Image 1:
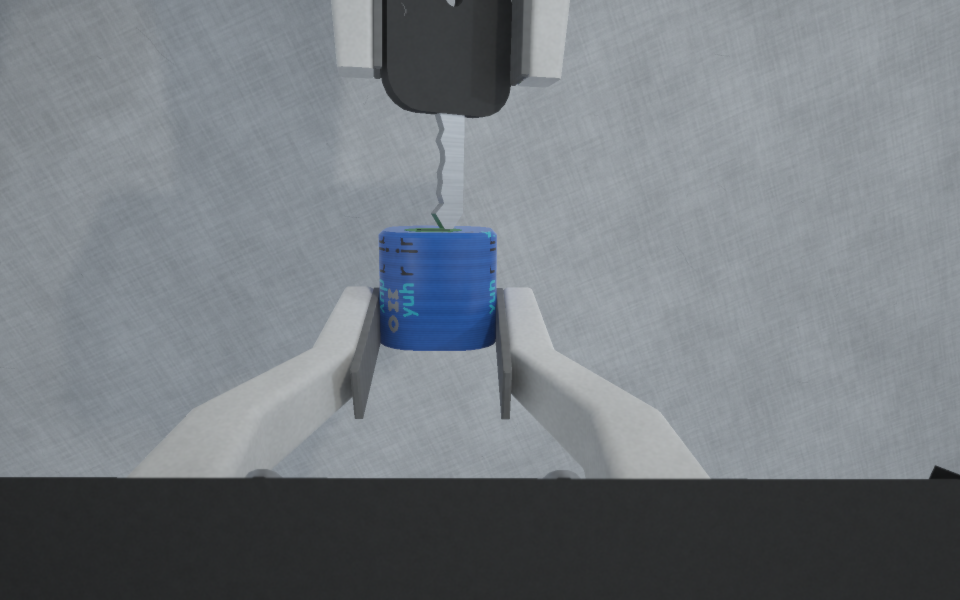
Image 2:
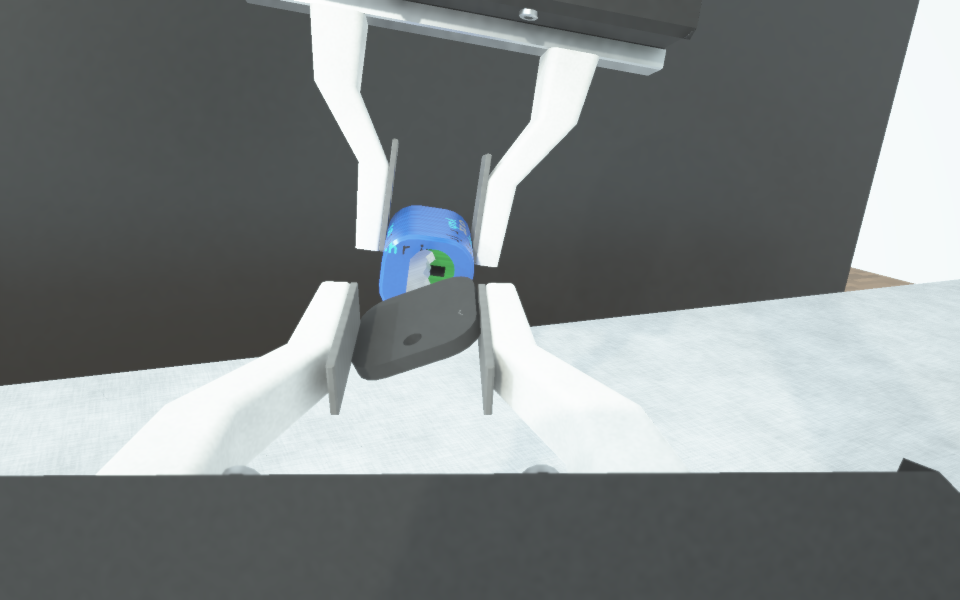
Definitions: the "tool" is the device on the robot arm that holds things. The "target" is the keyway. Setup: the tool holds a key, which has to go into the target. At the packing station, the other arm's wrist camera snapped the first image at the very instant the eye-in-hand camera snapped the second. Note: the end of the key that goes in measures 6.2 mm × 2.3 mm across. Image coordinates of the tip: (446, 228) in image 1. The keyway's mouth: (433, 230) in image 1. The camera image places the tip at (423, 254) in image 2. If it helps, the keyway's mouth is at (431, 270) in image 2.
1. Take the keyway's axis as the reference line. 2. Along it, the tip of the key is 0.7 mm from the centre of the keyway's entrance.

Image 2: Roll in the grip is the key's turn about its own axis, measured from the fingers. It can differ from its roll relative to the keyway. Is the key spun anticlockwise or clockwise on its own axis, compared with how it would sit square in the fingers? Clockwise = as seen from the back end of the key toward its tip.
Anticlockwise

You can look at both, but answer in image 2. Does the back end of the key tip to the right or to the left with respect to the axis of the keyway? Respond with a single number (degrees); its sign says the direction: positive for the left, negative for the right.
0.9

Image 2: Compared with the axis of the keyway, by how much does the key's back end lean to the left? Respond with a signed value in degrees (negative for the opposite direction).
0.9

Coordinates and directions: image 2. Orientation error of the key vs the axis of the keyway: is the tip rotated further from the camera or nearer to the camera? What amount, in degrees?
Nearer, 0.9°

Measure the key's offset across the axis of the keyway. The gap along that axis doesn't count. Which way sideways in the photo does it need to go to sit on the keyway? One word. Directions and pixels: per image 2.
right

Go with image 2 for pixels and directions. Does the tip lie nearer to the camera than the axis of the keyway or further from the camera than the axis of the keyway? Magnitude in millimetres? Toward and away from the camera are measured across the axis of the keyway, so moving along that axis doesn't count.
Nearer, 4.8 mm

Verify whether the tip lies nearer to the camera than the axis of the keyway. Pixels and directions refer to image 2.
Yes

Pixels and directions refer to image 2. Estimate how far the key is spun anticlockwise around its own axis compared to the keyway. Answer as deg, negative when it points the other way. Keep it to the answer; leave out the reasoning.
29.9

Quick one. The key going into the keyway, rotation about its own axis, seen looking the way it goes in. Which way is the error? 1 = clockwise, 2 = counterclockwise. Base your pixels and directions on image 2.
2
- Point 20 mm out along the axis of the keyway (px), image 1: (432, 132)
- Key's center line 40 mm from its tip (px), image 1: (449, 20)
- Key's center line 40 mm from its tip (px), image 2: (416, 335)
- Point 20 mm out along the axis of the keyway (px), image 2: (431, 305)
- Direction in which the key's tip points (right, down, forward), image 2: [-0.04, -0.47, 0.88]
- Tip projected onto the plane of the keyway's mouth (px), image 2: (423, 253)
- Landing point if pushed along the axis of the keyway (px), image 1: (446, 231)
